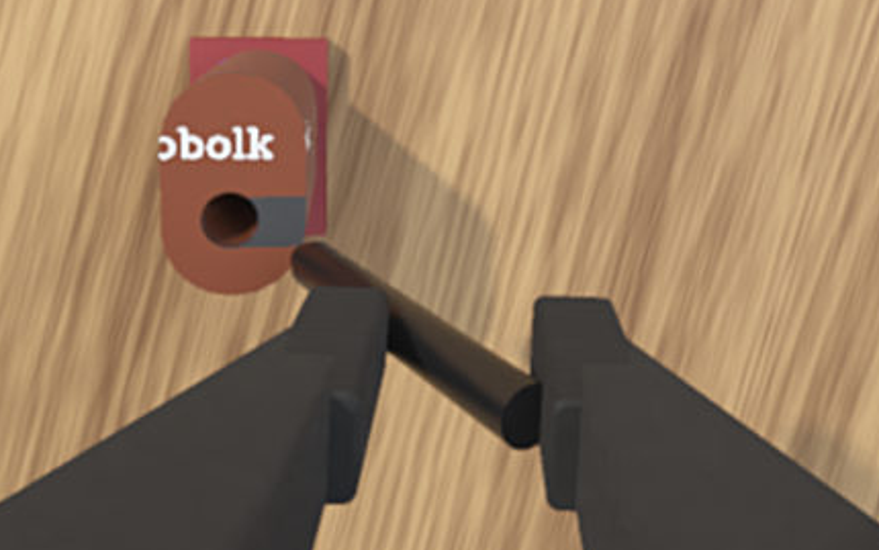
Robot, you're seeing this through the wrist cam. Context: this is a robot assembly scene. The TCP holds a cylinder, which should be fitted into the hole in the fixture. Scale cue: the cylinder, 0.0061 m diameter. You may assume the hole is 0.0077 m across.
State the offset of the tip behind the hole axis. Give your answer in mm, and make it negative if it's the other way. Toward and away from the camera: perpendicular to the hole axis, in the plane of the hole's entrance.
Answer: +0.2

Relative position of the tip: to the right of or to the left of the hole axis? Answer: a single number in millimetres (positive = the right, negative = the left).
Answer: +10.6

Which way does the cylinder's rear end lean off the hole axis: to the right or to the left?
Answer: right

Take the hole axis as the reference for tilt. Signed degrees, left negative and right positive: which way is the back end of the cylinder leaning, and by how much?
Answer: +24°
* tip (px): (302, 256)
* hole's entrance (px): (229, 220)
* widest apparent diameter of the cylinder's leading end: 27 px
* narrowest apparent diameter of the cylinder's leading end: 23 px
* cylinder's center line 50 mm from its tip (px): (511, 404)
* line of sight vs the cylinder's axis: 28 degrees
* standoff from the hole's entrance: 6.7 mm
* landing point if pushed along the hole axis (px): (305, 242)
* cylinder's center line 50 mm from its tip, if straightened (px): (271, 427)
